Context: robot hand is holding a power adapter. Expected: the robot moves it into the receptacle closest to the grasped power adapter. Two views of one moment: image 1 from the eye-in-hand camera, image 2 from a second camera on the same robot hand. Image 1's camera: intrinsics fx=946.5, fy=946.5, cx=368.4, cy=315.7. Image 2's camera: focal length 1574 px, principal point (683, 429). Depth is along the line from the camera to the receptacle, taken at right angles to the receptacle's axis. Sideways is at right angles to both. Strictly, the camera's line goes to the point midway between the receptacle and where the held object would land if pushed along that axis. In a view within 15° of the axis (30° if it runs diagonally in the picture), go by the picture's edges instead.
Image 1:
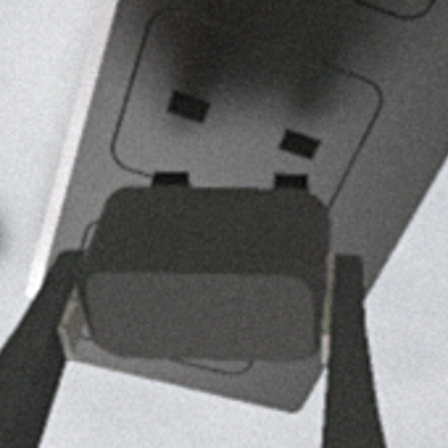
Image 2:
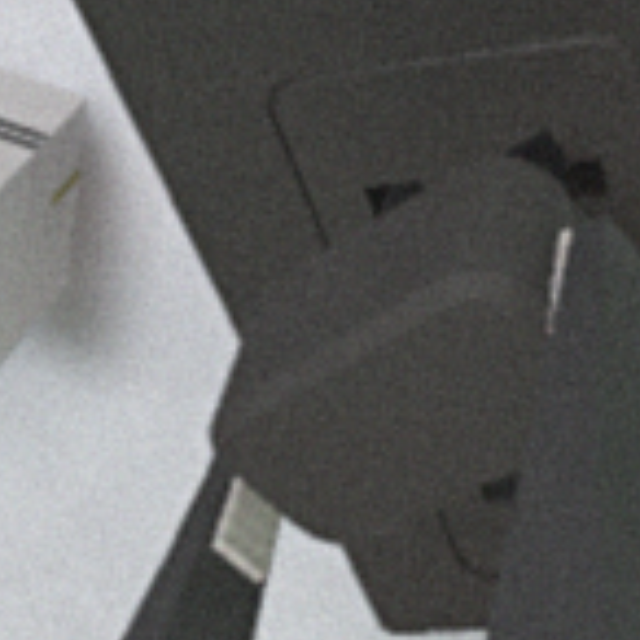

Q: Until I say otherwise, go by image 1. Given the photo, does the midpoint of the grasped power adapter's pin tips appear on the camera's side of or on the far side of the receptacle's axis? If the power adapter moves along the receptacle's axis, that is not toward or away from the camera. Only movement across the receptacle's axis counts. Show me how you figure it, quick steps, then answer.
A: Image 1: leading end at (232, 179), receptacle at (245, 126)
Image 2: leading end at (456, 200), receptacle at (486, 190)
Let g be the gap along the axis, d the offset away from image 1's camera, and s the offset to the right in image 1
s ≈ -1.5 mm
In image 1 it looks 9.9 mm out along the axis: 0.53 g + 0.85 d + 0.01 s = 9.9
In image 2 it looks 2.1 mm out along the axis: 0.59 g - 0.57 d + 0.57 s = 2.1
Solving: g = 10.2 mm, d = 5.3 mm
So: far side
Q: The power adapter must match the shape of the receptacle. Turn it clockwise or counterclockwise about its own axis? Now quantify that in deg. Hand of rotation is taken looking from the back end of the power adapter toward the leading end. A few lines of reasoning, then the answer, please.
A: Across its leading end, its midline runs from (156, 178) to (309, 181)
Matched to the receptacle, that would run from (158, 152) to (304, 205)
So it's rolled about 23° counterclockwise
So: 23 deg clockwise
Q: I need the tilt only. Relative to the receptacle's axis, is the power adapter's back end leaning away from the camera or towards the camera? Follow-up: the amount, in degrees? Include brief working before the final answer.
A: If it were straight, the power adapter would be seen about 35° from end-on
It's seen about 35° from end-on
Its back end leans 35 - 35 = 0°
So: 0 deg
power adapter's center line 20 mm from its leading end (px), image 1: (218, 245)
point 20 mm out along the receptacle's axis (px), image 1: (240, 188)
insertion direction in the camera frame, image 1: [-0.05, -0.69, 0.73]
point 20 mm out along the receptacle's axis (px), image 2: (452, 294)
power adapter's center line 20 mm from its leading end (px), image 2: (432, 309)
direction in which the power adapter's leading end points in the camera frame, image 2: [0.02, -0.67, 0.75]
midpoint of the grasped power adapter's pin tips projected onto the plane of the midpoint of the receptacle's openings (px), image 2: (473, 150)
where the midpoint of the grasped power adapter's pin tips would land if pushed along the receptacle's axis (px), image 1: (235, 149)
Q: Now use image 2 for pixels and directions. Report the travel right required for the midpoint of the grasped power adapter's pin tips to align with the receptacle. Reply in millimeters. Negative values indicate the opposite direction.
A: +2.8
